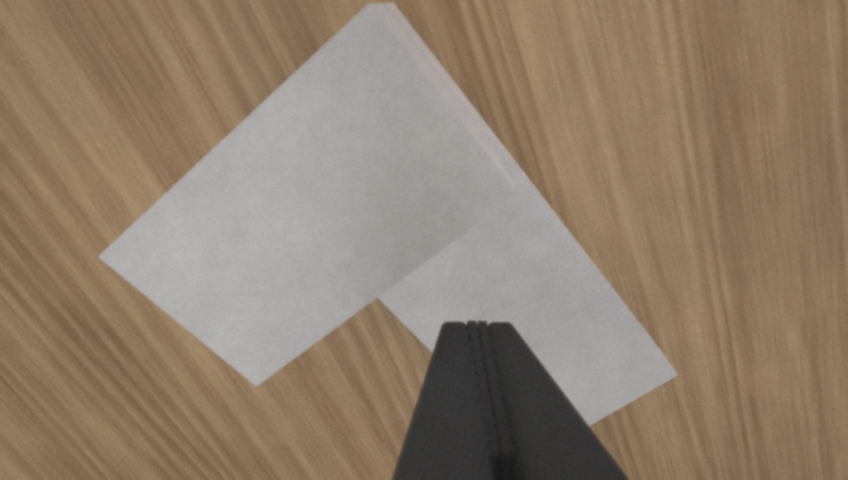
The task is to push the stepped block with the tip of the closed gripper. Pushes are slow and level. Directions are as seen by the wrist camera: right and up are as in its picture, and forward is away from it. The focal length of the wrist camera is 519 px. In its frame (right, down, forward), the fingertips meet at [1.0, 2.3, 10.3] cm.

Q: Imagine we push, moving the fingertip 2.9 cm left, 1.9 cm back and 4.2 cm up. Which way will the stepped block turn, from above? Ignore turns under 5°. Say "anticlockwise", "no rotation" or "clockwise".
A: no rotation

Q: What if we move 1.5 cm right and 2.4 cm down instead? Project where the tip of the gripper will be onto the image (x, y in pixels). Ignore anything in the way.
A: [550, 478]

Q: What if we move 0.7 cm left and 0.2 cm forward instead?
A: [440, 354]
